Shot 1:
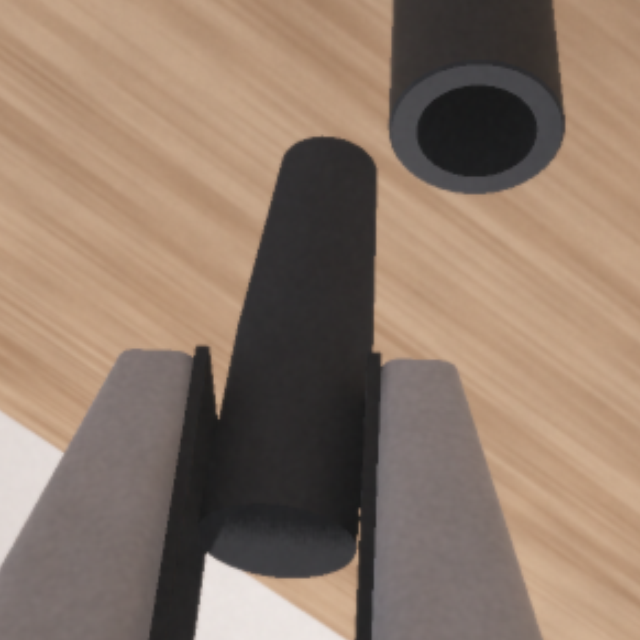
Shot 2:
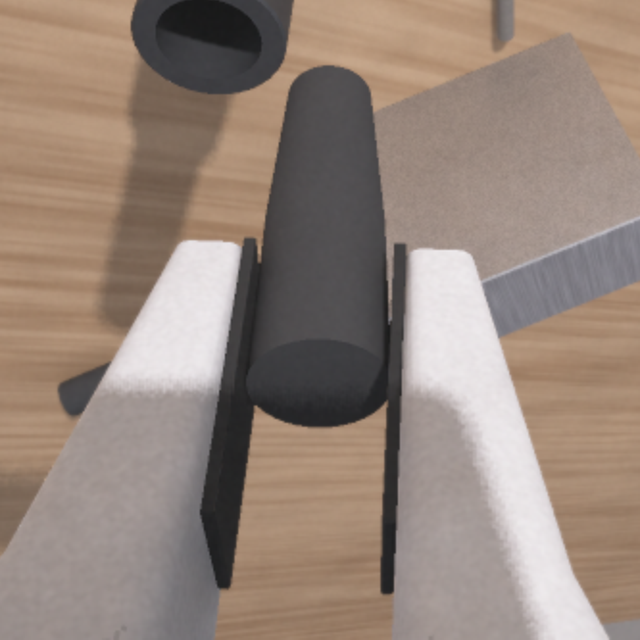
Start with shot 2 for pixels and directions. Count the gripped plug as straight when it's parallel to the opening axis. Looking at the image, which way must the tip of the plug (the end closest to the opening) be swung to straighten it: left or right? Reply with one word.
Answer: right
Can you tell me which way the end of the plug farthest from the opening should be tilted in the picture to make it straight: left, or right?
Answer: Left
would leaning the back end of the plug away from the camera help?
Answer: yes
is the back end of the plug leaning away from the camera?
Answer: no
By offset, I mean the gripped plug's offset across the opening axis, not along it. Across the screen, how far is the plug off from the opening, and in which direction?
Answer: 16 mm to the right
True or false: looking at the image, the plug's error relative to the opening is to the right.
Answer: True
